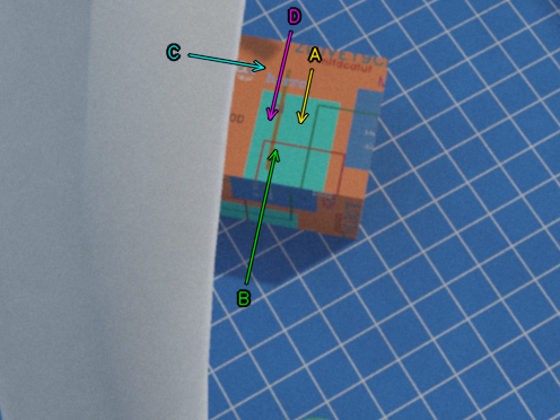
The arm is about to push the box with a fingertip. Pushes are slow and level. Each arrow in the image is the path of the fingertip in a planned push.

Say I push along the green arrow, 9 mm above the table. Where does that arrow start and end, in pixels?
From (246, 283) to (275, 151)

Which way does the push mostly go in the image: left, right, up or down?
up

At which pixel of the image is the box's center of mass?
(293, 137)

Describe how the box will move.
It slides, and turns clockwise by about 25° (seen from above).
